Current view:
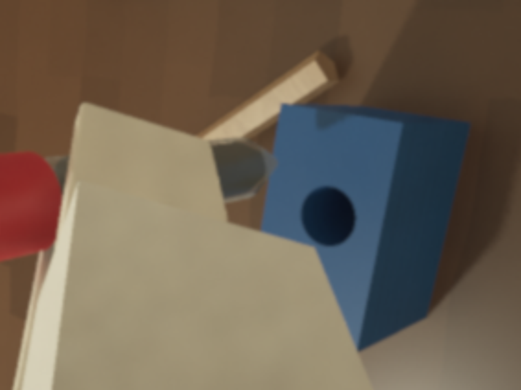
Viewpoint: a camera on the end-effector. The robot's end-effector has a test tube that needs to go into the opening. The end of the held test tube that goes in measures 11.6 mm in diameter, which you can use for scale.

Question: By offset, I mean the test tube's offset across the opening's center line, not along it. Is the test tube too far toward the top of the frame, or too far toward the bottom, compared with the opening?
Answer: Too far toward the top
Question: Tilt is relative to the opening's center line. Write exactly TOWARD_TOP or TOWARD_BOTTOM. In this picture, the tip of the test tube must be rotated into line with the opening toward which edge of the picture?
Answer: TOWARD_BOTTOM
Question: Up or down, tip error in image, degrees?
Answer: Up 2.7°
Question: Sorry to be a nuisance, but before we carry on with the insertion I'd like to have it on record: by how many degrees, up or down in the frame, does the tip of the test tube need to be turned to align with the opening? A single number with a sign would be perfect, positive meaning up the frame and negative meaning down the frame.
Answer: -2.7°
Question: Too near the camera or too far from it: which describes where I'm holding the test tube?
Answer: Too far from it.
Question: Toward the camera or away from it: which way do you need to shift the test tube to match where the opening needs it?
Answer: Toward
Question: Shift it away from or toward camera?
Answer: Toward
